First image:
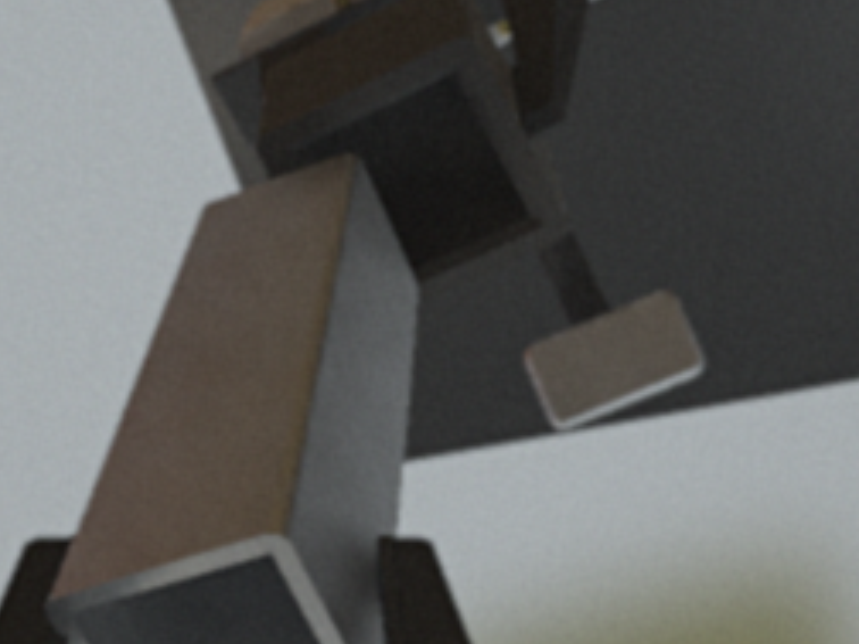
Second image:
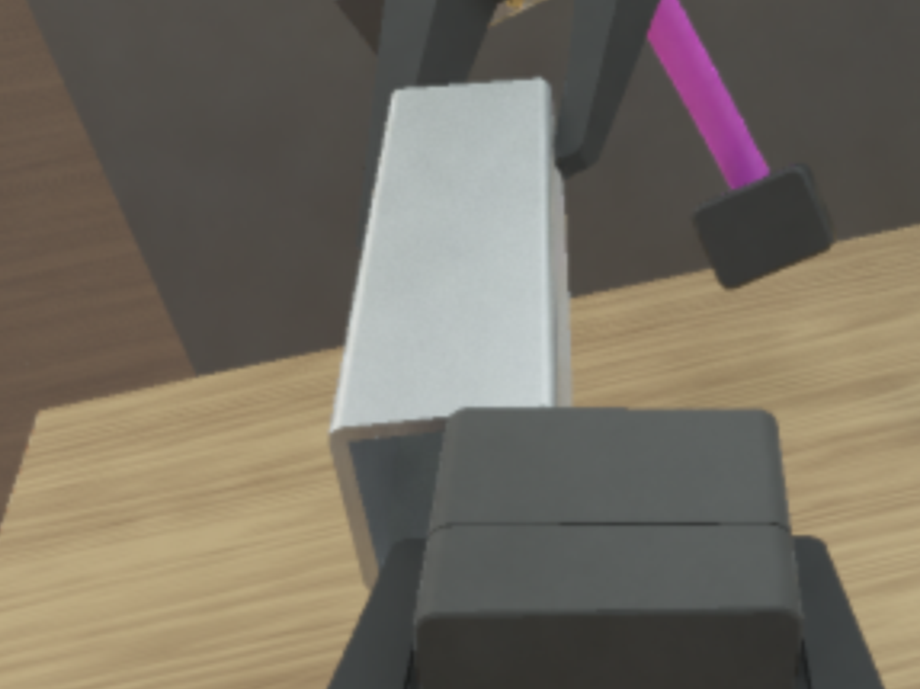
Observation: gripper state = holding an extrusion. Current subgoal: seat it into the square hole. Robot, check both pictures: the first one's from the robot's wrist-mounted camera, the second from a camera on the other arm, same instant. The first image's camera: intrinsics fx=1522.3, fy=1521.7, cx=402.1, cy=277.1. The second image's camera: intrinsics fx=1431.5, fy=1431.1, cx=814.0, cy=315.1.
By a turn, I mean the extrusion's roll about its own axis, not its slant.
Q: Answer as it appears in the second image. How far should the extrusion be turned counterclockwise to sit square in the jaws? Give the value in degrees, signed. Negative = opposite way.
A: 26
